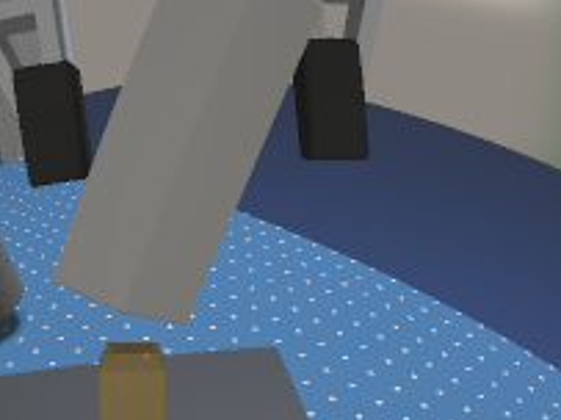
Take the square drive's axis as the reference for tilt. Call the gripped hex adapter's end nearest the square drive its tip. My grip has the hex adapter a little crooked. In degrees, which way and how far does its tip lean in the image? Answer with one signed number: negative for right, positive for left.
20°
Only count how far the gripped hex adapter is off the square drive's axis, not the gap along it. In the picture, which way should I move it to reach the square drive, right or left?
right
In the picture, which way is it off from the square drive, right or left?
left
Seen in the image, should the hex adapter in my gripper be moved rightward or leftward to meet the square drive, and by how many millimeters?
Rightward, 2 mm
